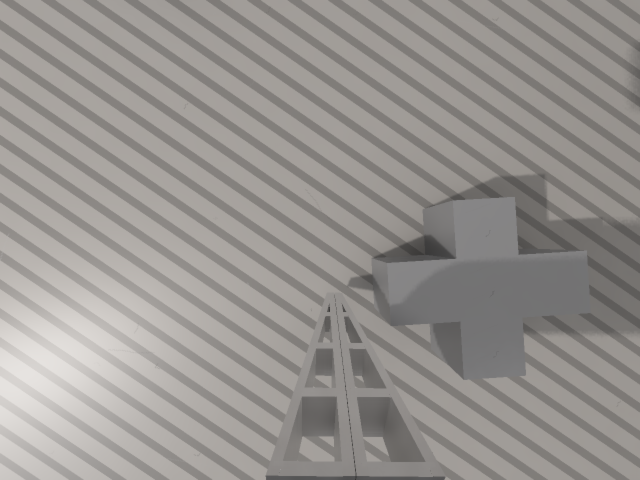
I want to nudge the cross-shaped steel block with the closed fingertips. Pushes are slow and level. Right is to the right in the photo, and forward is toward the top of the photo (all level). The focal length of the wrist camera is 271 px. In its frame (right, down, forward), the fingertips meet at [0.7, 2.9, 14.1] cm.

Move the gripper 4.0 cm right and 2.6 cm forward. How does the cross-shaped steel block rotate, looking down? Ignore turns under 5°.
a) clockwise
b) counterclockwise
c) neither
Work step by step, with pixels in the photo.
The push goes from [334, 296] to [410, 246].
In the photo, it goes mostly right.
The center of mass is at [467, 282]. Projected to the push's height, it's at [461, 280].
The push's line passes above the center of mass.
Pushing right, above the center of mass, turns it clockwise.
Answer: a

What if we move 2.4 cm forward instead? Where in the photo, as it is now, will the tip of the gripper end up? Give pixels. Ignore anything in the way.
[334, 249]
